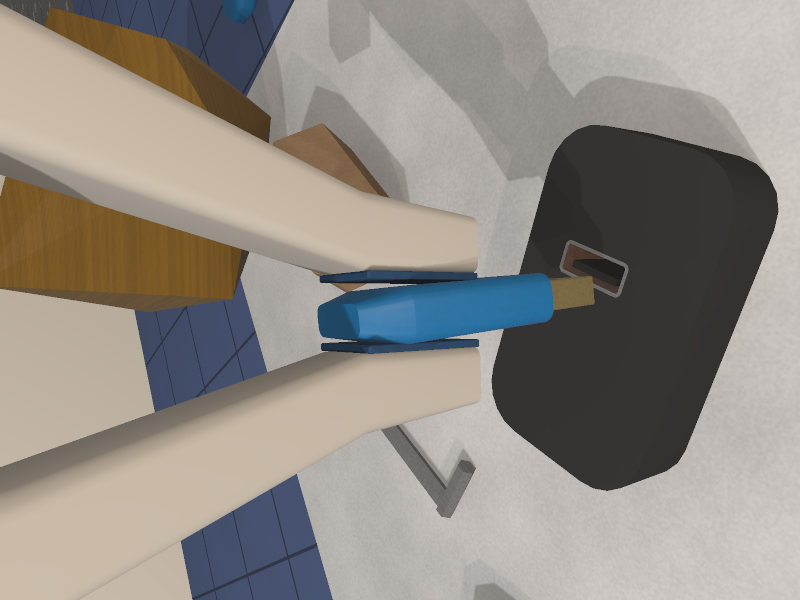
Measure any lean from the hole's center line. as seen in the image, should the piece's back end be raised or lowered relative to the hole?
it should be raised.
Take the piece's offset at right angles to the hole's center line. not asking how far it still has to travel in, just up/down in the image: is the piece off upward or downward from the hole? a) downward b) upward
a
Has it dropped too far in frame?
Yes
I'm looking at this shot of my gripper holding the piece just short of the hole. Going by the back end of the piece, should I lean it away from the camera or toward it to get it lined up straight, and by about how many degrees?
Toward the camera, 4.8°
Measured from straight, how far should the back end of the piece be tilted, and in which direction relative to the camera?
4.8°, toward the camera
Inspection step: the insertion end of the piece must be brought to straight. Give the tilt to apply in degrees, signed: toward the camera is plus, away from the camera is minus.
-4.8°
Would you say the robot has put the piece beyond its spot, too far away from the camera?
No
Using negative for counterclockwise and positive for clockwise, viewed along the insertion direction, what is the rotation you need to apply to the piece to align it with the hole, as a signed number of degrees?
+24.6°
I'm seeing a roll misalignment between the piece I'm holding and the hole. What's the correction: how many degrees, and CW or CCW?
24.6° CW
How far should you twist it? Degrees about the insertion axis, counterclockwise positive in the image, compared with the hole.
-24.6
